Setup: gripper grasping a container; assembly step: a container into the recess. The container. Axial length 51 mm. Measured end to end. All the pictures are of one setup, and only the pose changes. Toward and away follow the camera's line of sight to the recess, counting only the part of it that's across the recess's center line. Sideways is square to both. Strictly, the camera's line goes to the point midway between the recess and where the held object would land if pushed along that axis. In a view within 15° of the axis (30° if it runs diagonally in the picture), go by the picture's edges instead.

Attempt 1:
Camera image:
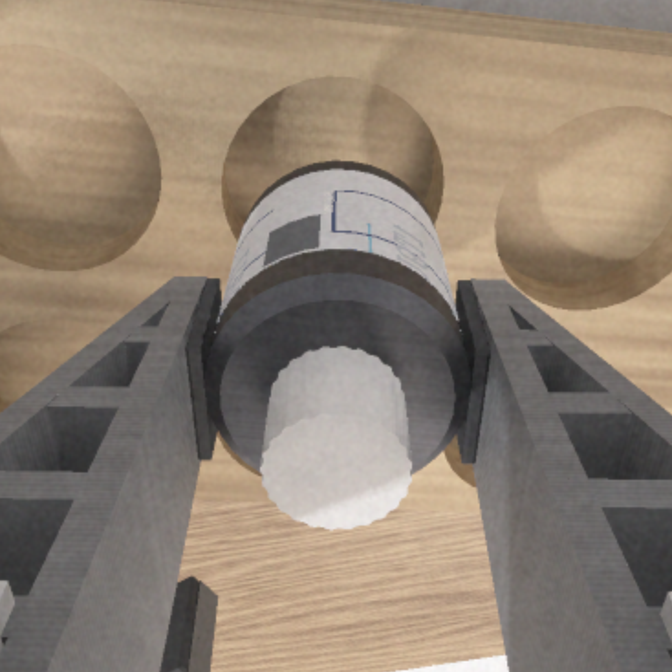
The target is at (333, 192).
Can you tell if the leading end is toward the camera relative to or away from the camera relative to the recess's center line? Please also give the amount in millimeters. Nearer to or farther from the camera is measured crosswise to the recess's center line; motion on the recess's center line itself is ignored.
Away, 5.0 mm
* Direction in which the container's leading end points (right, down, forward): [0.03, -0.57, 0.82]

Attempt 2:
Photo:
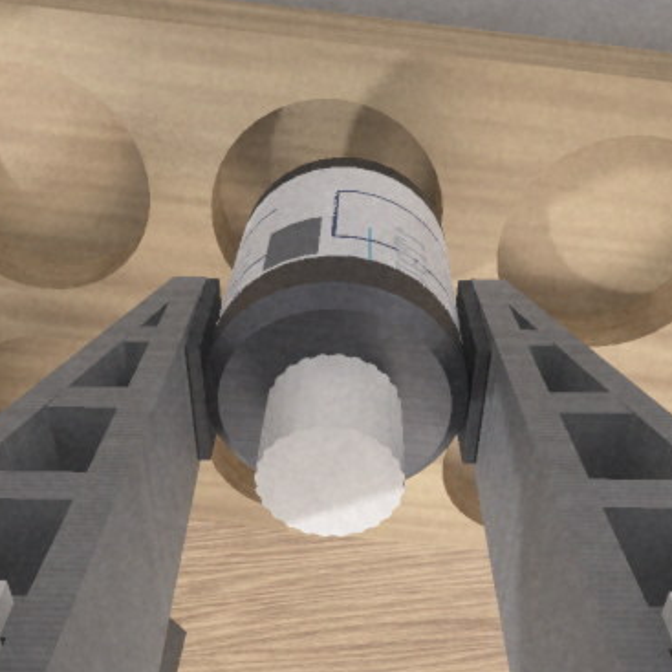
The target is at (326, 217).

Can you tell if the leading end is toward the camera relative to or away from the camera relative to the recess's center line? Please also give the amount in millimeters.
Away, 2.7 mm
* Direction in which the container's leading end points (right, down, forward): [0.05, -0.60, 0.80]

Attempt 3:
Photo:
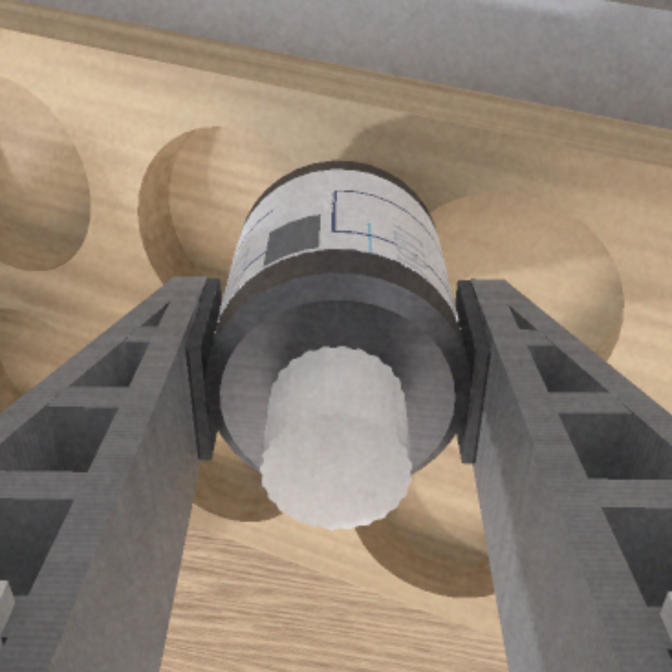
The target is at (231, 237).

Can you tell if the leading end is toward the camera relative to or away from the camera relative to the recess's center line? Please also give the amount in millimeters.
Toward, 16.0 mm
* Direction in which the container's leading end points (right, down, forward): [0.03, -0.57, 0.82]

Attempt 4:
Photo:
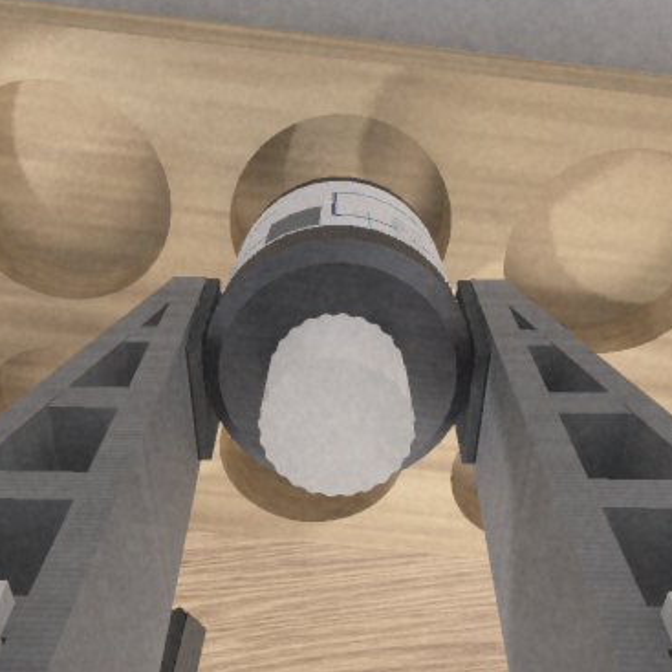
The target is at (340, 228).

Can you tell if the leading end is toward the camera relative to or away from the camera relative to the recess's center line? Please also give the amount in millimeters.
Away, 3.8 mm
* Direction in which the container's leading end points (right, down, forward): [0.03, -0.43, 0.90]

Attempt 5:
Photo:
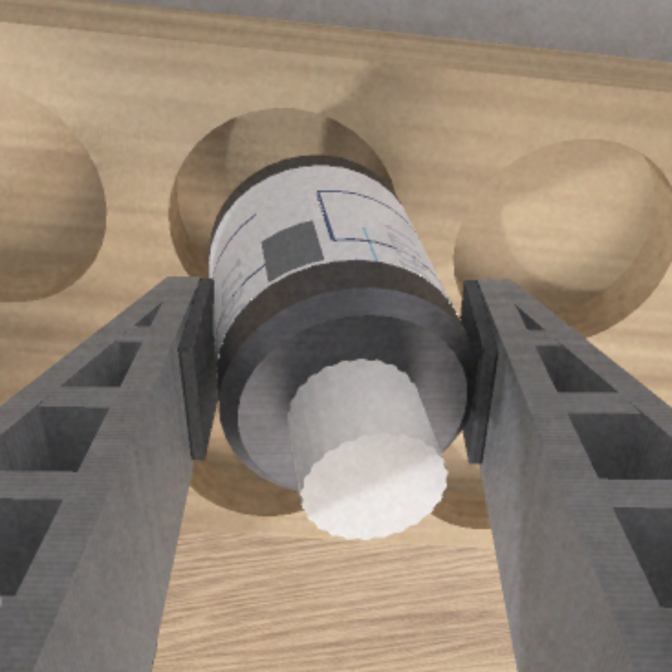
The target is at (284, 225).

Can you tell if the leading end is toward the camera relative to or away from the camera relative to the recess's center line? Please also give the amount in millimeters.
Away, 0.8 mm
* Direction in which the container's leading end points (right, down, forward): [-0.14, -0.62, 0.77]

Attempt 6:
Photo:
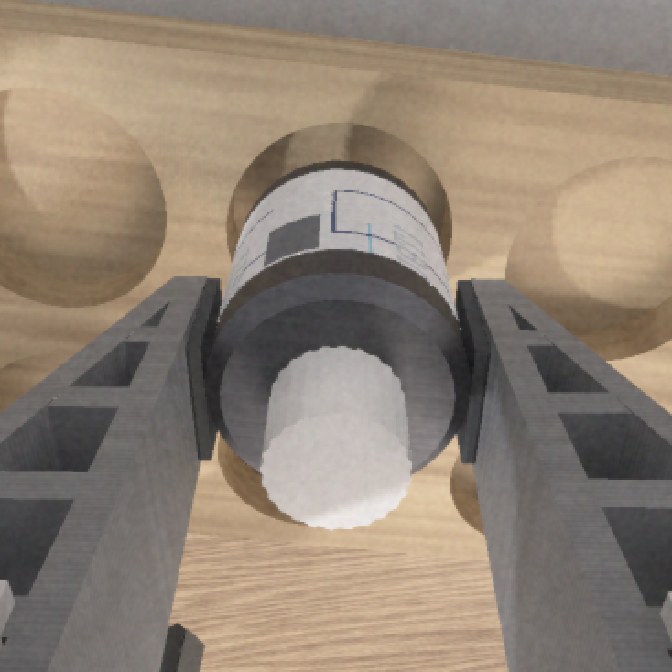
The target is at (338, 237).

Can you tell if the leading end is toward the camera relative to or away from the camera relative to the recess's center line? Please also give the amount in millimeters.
0.0 mm
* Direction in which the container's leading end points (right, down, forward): [0.03, -0.57, 0.82]

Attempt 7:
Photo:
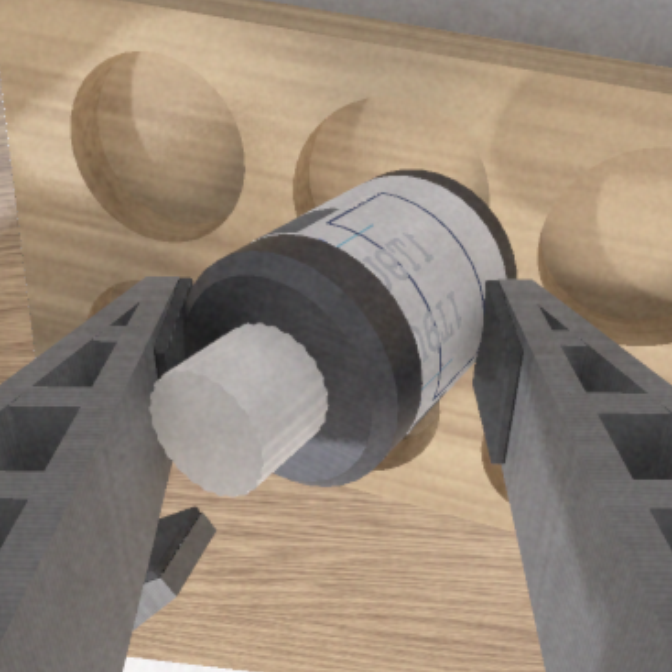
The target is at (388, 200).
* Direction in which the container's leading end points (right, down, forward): [0.54, -0.45, 0.71]

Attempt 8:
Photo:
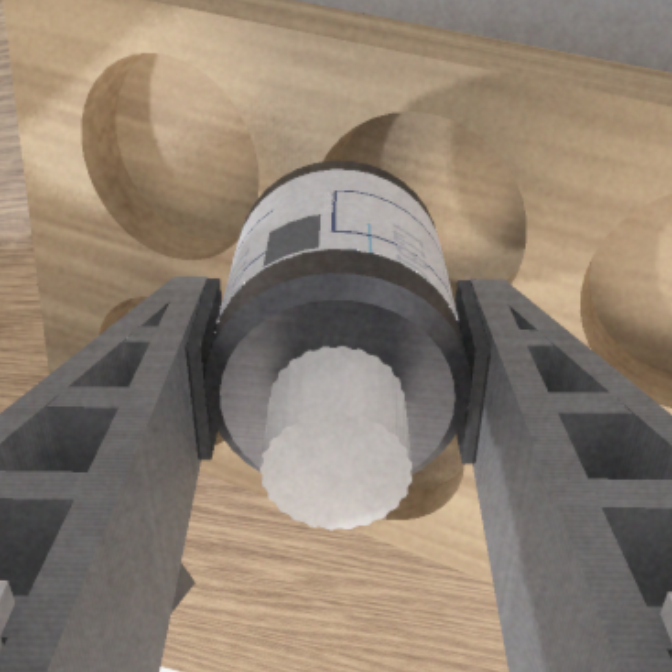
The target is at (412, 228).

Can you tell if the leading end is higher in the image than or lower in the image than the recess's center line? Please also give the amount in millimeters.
Lower, 1.3 mm
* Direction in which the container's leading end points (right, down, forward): [0.03, -0.57, 0.82]
